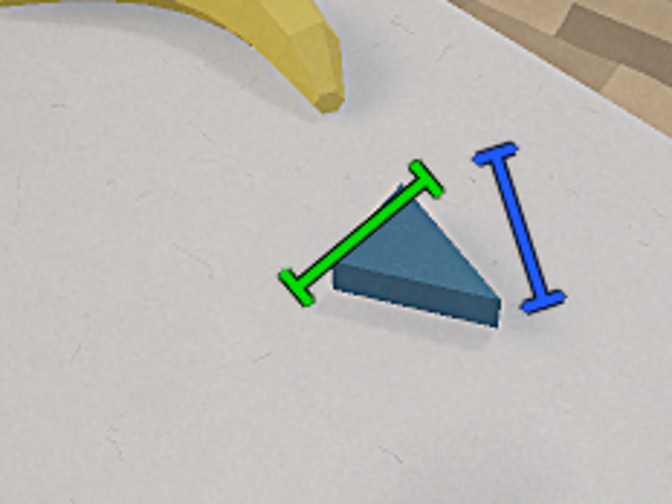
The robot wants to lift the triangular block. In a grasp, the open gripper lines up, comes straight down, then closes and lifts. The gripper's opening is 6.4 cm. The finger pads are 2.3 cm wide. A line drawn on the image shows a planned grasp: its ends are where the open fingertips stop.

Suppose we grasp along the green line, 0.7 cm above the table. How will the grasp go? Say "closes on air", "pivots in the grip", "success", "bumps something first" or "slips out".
success
